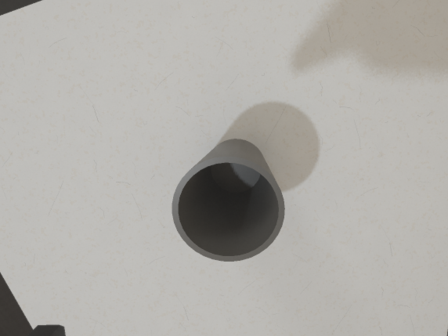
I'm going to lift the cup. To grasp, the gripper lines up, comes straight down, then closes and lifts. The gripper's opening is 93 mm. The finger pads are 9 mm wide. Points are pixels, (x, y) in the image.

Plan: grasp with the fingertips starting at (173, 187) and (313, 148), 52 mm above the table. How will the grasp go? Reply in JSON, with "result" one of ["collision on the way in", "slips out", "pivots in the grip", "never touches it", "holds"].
{"result": "holds"}
